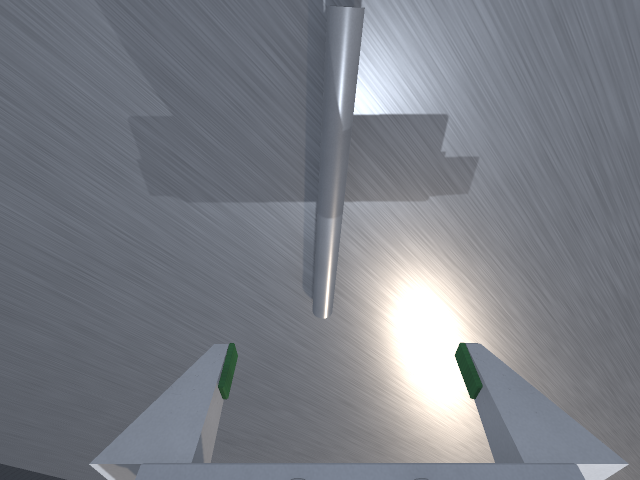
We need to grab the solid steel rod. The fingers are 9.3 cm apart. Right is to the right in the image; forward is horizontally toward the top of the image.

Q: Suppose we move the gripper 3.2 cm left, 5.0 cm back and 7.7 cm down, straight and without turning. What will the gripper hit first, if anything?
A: Nothing

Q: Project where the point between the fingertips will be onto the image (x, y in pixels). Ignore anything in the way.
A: [290, 295]

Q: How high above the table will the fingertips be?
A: 3.1 cm

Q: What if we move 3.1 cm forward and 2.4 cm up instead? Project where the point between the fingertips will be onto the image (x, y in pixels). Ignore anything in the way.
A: [356, 358]

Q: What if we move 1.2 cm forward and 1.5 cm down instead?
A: [345, 301]

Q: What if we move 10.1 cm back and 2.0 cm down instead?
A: [336, 411]

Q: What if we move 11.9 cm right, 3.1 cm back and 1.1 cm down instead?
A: [575, 367]
